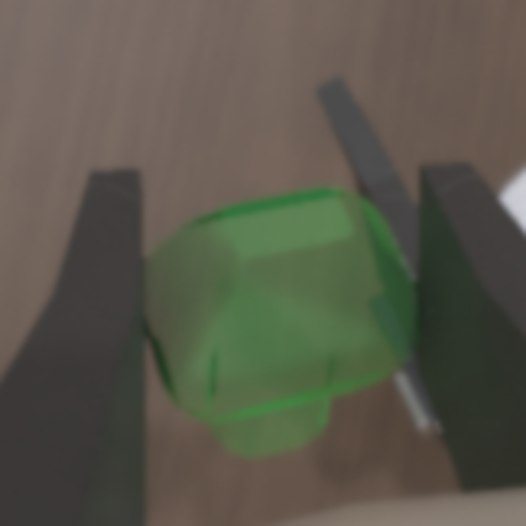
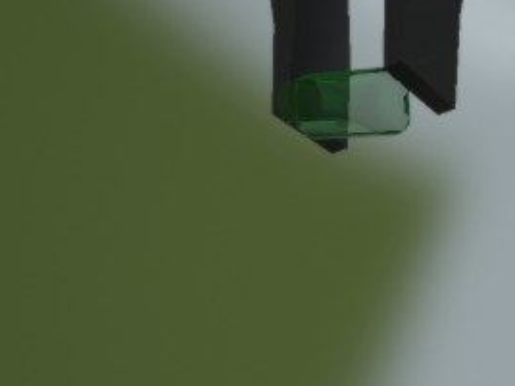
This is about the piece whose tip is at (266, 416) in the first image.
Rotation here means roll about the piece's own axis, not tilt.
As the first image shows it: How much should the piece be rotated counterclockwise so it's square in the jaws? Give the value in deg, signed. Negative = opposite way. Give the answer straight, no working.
-14

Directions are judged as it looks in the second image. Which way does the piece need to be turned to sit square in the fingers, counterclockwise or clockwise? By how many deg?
Counterclockwise, 14°

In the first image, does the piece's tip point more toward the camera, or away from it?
Away

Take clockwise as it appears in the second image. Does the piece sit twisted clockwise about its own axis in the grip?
Yes

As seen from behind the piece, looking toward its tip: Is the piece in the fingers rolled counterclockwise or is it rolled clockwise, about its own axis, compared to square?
Counterclockwise
